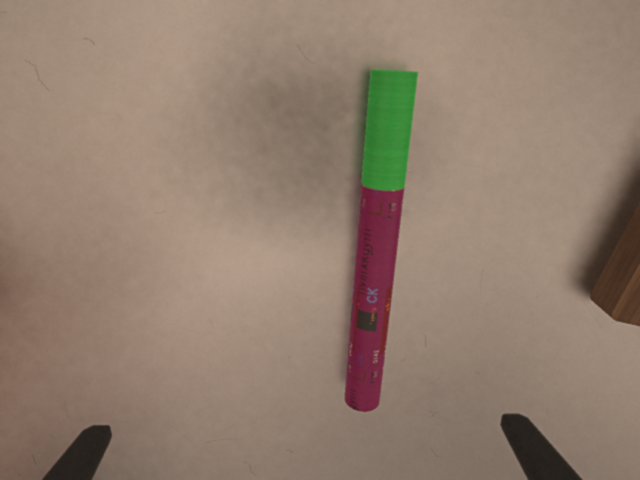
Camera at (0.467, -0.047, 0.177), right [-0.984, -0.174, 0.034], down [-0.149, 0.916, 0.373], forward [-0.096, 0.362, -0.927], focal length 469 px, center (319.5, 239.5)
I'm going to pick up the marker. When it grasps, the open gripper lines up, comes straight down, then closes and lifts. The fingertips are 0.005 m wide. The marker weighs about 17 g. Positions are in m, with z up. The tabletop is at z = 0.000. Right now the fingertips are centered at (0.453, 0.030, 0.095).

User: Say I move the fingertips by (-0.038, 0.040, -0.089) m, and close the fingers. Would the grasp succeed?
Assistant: Yes.
